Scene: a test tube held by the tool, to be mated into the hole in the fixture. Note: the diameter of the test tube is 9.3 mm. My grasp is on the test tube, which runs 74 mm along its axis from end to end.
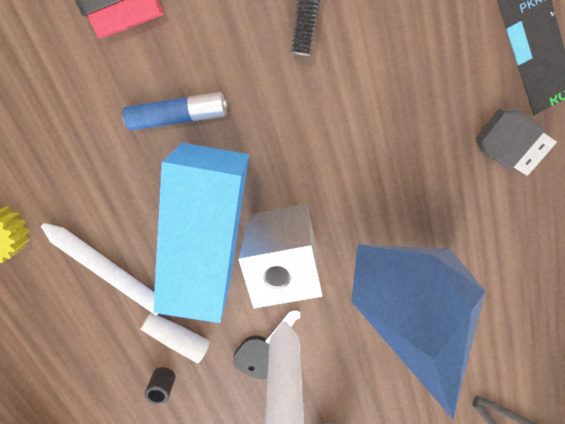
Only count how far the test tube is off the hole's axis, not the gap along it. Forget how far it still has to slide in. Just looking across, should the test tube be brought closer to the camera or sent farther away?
farther away
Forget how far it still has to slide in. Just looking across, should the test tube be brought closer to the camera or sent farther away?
farther away
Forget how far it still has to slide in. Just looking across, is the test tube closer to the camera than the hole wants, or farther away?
closer
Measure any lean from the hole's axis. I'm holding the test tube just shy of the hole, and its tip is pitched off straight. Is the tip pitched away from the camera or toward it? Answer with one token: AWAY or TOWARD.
AWAY
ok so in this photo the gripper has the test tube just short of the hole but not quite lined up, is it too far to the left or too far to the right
too far to the right
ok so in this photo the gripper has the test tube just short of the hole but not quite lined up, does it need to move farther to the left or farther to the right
farther to the left
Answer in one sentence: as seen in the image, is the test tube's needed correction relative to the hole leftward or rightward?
Its needed correction is leftward.
